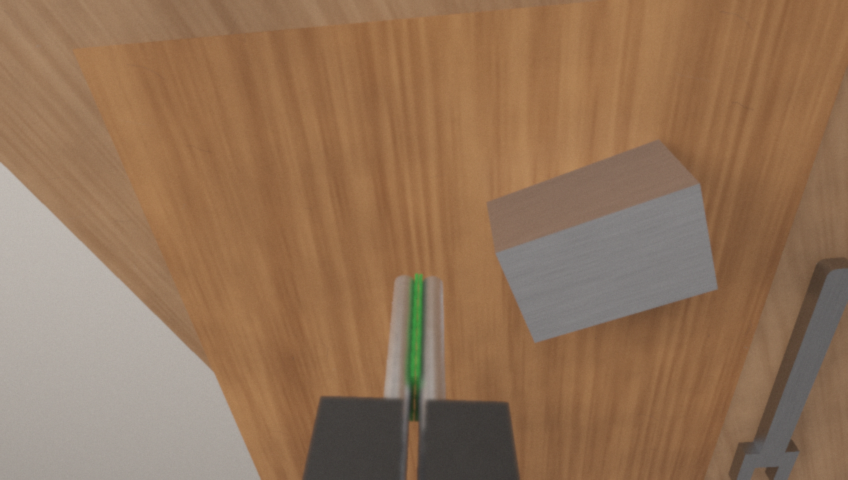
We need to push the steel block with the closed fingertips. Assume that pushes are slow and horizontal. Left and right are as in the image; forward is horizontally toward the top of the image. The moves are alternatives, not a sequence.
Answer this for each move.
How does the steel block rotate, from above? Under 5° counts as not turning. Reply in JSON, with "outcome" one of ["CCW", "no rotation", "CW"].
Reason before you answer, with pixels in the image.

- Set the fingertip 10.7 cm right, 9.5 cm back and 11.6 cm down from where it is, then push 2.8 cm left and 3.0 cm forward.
Center of mass: (595, 243)
Path: (618, 297) to (575, 252)
Looking along the push, its line passes 1.3 cm left of the center of mass.
Pushing on the left turns it clockwise.
Answer: {"outcome": "CW"}

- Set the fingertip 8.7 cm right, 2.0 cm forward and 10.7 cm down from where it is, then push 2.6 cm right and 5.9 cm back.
Center of mass: (595, 243)
Path: (632, 96) to (659, 217)
Looking along the push, its line passes 3.1 cm left of the center of mass.
Pushing on the left turns it clockwise.
Answer: {"outcome": "CW"}

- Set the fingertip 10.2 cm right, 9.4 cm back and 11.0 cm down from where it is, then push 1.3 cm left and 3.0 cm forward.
Center of mass: (595, 243)
Path: (613, 302) to (599, 257)
The line of the push goes through the center of mass.
That leaves almost no lever to turn it.
Answer: {"outcome": "no rotation"}

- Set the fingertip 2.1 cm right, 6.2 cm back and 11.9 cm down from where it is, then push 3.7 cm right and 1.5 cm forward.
Center of mass: (595, 243)
Path: (463, 243) to (538, 218)
Looking along the push, its line passes 1.5 cm left of the center of mass.
Pushing on the left turns it clockwise.
Answer: {"outcome": "CW"}

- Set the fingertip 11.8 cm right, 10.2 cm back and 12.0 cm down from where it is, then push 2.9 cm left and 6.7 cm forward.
Center of mass: (595, 243)
Path: (632, 302) to (602, 196)
Looking along the push, its line passes 1.1 cm right of the center of mass.
Pushing on the right turns it counterclockwise.
Answer: {"outcome": "CCW"}

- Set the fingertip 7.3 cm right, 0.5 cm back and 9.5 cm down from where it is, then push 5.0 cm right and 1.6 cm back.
Center of mass: (595, 243)
Path: (596, 163) to (704, 198)
Looking along the push, its line passes 4.1 cm left of the center of mass.
Pushing on the left turns it clockwise.
Answer: {"outcome": "CW"}
